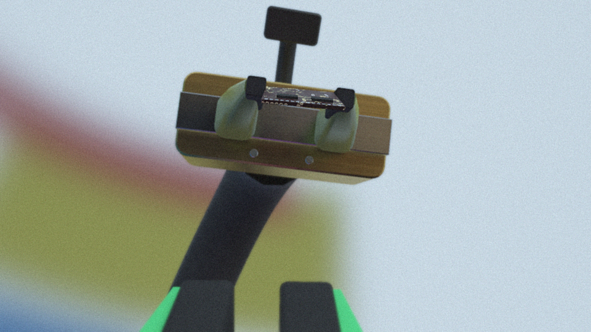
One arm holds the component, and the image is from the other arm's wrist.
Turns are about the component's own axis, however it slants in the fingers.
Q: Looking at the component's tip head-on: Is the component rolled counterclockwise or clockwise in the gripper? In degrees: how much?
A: Counterclockwise, 2.7 deg
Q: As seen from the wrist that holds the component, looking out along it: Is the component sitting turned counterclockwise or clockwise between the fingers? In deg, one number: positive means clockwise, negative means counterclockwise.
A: 2.7
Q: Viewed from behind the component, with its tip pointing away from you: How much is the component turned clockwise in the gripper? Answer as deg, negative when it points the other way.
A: 2.7
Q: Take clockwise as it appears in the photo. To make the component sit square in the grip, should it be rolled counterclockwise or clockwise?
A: Clockwise
